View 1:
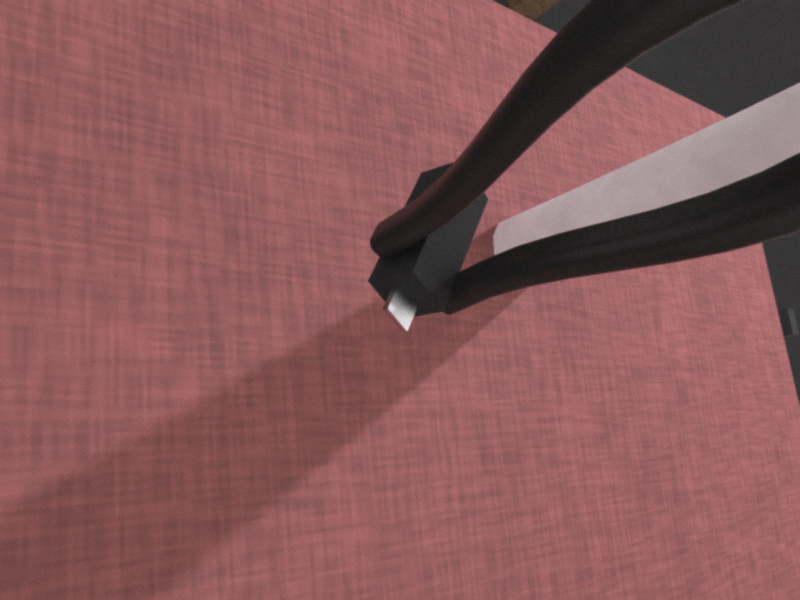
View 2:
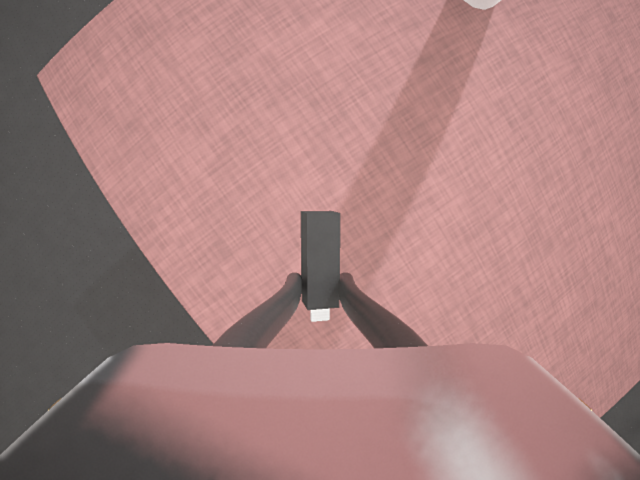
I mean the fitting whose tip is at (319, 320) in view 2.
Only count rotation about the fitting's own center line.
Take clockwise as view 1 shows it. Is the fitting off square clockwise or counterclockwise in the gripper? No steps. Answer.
clockwise
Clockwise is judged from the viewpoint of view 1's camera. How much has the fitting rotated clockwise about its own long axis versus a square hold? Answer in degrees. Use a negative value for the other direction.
13.9
